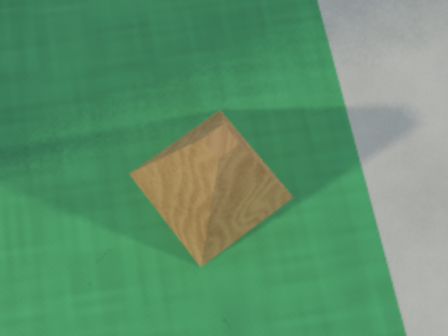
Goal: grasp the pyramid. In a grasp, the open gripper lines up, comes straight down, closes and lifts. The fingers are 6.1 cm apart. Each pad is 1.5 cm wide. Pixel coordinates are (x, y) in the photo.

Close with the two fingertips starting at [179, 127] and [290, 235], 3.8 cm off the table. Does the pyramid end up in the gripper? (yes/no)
yes
